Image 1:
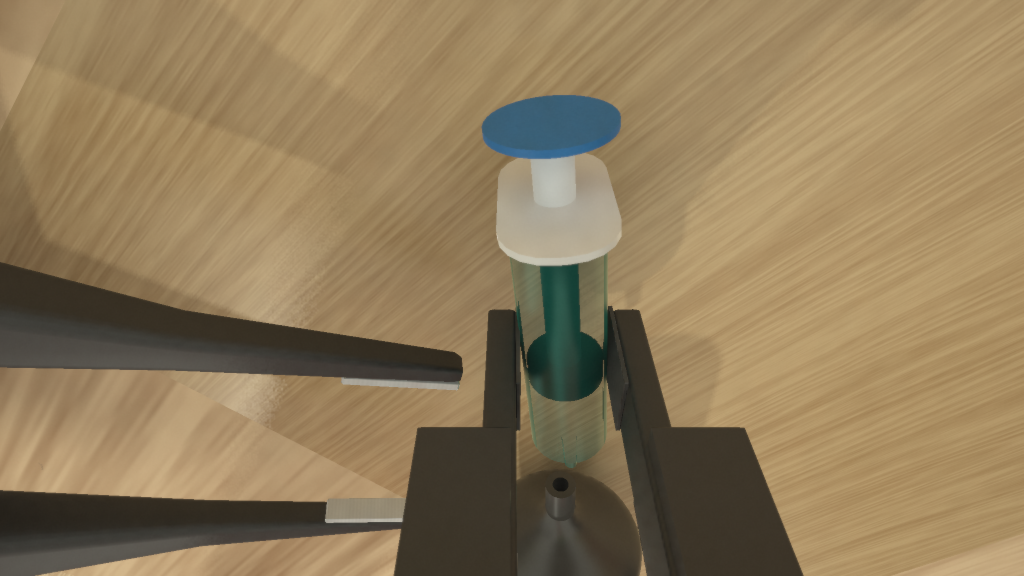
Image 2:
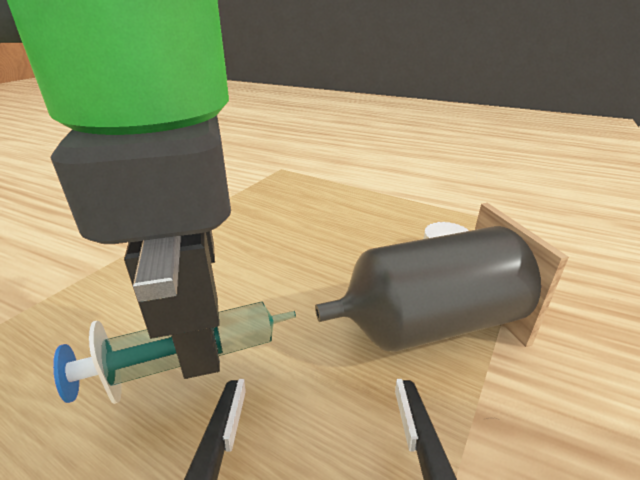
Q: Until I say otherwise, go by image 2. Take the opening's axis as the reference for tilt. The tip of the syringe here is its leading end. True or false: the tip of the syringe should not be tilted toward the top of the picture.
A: True

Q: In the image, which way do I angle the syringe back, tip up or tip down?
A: Tip down

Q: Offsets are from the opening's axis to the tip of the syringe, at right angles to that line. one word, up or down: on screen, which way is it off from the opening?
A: up

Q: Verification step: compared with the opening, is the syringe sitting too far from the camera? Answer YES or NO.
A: YES

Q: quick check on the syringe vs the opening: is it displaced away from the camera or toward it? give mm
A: away from the camera, 1.9 mm

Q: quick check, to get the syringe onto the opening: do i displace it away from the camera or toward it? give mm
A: toward the camera, 1.9 mm

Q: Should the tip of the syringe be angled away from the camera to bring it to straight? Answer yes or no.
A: no

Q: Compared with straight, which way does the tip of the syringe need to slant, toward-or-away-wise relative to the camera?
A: Toward the camera

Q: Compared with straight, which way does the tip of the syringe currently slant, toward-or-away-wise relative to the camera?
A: Away from the camera
